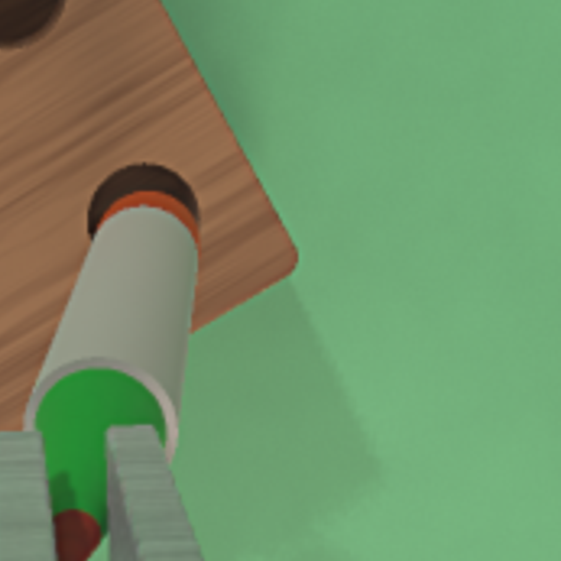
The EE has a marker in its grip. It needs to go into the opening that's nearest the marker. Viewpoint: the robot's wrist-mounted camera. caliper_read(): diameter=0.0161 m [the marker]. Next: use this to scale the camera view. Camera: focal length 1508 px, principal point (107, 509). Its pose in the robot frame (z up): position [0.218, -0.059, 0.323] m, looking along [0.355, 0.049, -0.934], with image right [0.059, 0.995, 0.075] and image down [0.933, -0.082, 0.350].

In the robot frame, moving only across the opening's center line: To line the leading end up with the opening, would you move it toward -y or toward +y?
+y
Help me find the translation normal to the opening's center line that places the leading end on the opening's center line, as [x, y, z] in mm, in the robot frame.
[0.2, 1.2, 0.0]
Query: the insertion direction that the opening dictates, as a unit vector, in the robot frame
[0.00, 0.00, -1.00]
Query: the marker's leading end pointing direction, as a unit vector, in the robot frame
[-0.04, 0.16, -0.99]
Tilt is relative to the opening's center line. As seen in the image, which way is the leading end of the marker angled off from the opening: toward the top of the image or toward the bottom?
top
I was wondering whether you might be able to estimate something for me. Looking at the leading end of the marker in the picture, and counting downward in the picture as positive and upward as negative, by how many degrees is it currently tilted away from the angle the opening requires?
-3°
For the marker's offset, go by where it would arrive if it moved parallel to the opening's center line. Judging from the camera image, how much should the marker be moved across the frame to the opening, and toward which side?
1.2 mm toward the right
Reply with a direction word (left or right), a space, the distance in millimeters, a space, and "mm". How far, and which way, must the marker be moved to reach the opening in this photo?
right 1.2 mm
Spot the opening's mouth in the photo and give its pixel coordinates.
(143, 220)
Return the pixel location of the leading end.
(148, 241)
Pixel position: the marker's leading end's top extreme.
(148, 196)
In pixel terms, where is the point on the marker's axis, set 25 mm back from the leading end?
(137, 283)
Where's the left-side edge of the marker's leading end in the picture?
(103, 240)
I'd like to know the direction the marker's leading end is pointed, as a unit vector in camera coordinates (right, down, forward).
[0.08, -0.39, 0.92]
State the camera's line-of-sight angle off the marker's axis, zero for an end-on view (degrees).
14
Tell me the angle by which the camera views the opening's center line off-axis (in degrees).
11
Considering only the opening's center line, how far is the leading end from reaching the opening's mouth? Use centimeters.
Hard to tell when looking along the axis: roughly 0.70 to 3.30 cm. A look from the side would help.
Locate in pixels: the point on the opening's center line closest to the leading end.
(156, 242)
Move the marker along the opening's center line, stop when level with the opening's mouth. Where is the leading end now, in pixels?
(136, 219)
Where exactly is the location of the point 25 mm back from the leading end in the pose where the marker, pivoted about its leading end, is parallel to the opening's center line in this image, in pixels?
(166, 274)
